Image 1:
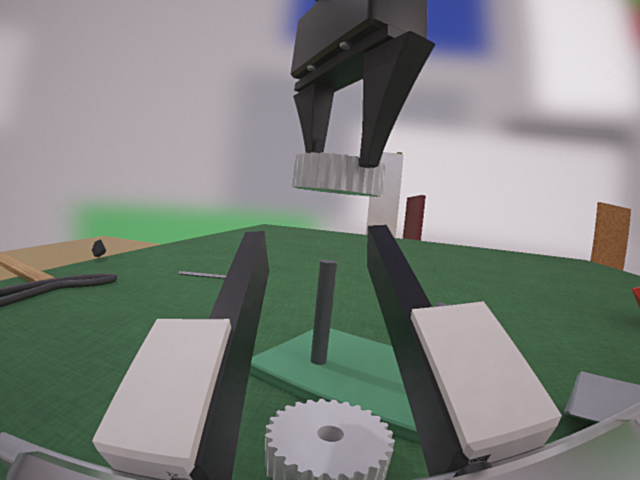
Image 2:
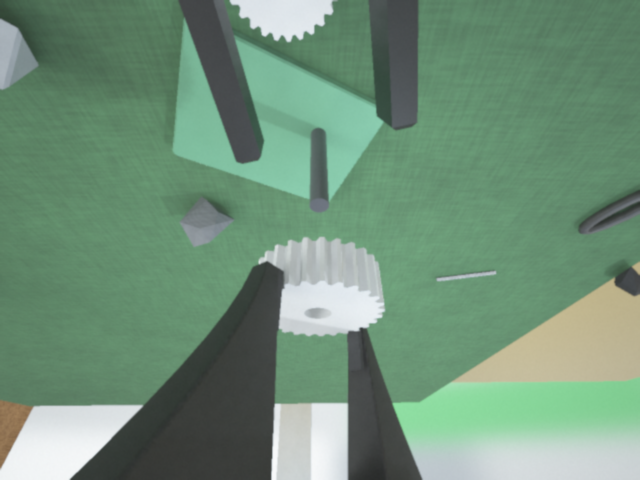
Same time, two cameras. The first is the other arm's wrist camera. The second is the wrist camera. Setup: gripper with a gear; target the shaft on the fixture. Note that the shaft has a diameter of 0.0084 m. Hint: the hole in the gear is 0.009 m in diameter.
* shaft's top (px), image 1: x=328, y=261
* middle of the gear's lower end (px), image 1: x=336, y=191
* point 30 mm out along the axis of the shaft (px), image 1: x=334, y=198
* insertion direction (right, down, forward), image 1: [-0.09, 0.99, 0.12]
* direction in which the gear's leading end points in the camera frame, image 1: [-0.10, 0.99, 0.10]
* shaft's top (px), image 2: x=319, y=205
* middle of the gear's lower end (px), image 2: x=318, y=273
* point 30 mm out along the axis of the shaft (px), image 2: x=319, y=264
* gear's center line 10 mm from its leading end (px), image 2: x=317, y=299
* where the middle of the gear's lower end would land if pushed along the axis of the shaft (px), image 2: x=317, y=206
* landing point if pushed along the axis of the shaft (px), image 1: x=330, y=261

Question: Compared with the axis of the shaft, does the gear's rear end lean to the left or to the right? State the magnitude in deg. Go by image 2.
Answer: 1° left

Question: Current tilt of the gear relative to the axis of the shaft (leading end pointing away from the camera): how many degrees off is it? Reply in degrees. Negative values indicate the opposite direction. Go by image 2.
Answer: -1

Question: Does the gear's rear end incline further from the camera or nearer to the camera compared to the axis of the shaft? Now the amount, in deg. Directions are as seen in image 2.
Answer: 1° further
